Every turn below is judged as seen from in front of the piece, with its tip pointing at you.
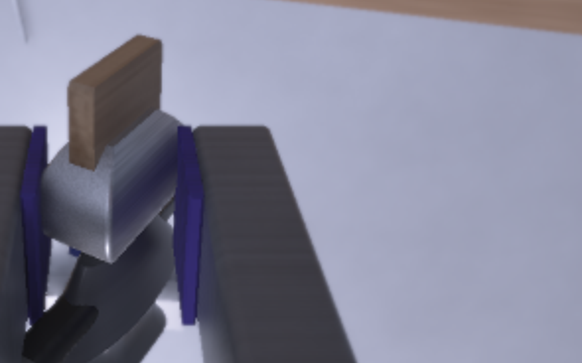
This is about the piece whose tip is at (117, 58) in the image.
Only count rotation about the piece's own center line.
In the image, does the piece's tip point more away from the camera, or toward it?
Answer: Toward

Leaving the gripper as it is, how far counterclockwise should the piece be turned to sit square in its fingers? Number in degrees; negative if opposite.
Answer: +31
